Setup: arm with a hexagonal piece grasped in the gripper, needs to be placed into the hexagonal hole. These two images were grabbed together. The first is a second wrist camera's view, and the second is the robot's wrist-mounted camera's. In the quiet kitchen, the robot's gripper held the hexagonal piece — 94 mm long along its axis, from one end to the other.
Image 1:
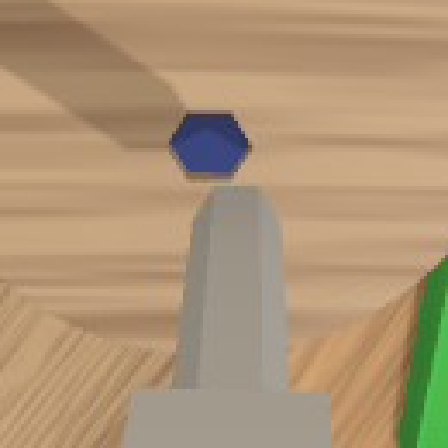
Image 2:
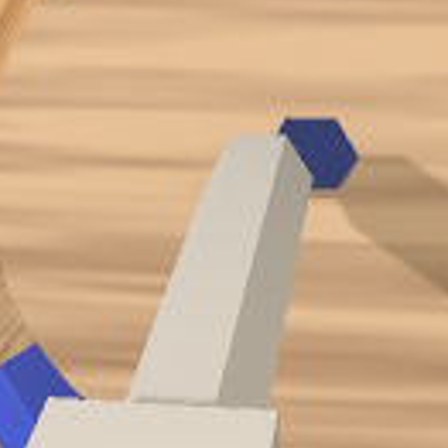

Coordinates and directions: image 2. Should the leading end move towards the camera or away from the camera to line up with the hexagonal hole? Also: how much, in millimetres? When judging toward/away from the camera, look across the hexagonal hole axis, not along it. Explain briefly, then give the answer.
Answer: Image 2: leading end at (261, 175), hexagonal hole at (311, 158)
Image 1: leading end at (236, 221), hexagonal hole at (209, 147)
Let g be the gap along the axis, d the offset away from image 2's camera, and s the offset to the right in image 2
s ≈ -6.1 mm
In image 2 it looks 4.0 mm out along the axis: 0.37 g + 0.93 d + 0.04 s = 4.0
In image 1 it looks 11.5 mm out along the axis: 0.39 g - 0.89 d - 0.22 s = 11.5
Solving: g = 19.1 mm, d = -3.0 mm
Final answer: 3.0 mm away
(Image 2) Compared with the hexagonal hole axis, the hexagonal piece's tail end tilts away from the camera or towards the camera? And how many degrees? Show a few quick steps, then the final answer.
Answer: Leading end at (261, 175)
50 mm back along its center line: (200, 390)
If it were straight, that would be at (193, 364)
The difference has a component of 22.4 px away from the camera
At about 8.4 px/mm, that's 22.4 / 8.4 = 2.7 mm
Its tail end leans asin(2.7 / 50) = 3° that way, so its leading end points towards the camera
Final answer: 3° away
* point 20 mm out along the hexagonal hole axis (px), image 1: (205, 196)
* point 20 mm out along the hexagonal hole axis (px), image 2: (297, 211)
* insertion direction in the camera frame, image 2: [0.01, -0.33, 0.95]
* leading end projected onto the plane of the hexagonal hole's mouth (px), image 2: (278, 128)
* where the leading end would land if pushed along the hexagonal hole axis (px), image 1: (237, 172)
